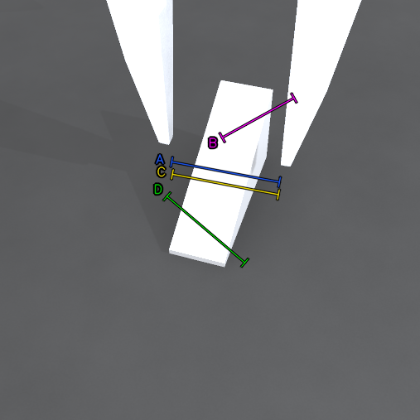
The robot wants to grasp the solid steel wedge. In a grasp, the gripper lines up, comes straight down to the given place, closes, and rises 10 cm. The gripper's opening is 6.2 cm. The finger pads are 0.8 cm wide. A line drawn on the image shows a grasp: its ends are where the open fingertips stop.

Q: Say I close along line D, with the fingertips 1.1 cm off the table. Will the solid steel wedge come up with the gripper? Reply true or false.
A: false
